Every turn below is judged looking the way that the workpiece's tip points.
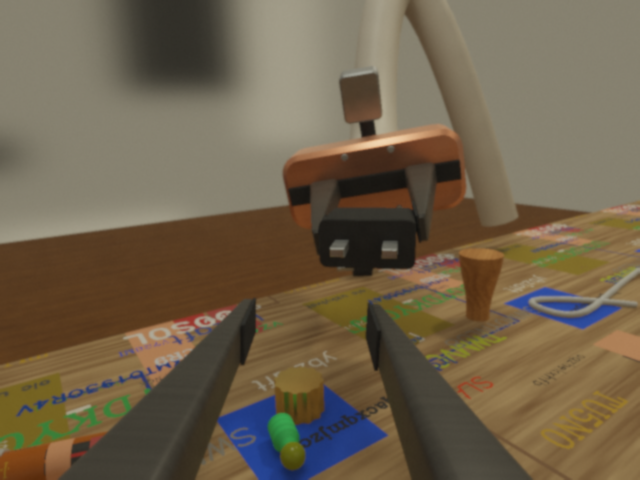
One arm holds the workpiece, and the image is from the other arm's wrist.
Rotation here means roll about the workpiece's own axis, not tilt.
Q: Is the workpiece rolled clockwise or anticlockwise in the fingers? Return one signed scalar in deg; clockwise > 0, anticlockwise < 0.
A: -9
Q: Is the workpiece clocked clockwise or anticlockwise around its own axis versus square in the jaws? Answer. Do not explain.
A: anticlockwise
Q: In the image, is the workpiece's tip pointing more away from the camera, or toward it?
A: toward
